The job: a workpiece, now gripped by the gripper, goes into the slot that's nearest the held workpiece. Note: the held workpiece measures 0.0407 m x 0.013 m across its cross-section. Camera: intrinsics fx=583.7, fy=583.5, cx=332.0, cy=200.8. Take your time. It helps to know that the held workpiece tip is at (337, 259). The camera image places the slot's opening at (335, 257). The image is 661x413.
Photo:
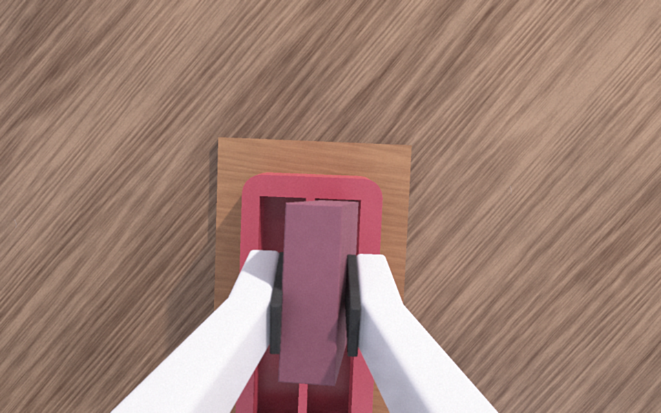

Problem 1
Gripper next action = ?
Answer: Tilt the workpiece's rear end 6° to the right and 4° toward the bottom of the picture, pivoting on its leading end. Shift the workpiece 4 mm toward the bottom of the picture. Then push it straight in.
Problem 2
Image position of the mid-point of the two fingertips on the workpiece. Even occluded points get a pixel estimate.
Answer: (316, 274)
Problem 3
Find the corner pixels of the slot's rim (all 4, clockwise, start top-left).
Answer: (314, 198), (361, 200), (355, 314), (310, 313)
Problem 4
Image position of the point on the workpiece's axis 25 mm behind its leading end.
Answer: (330, 268)
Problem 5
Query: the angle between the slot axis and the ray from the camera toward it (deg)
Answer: 10°
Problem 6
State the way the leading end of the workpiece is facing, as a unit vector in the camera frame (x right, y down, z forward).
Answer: [0.09, -0.01, 1.00]
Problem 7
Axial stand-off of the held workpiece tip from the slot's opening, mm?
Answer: Unclear from nearly end-on: probably 18 to 43 mm. A look from the side would help.
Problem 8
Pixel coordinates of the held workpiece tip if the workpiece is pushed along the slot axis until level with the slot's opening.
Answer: (335, 246)
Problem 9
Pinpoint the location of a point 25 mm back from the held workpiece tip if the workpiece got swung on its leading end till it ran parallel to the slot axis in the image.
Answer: (339, 274)
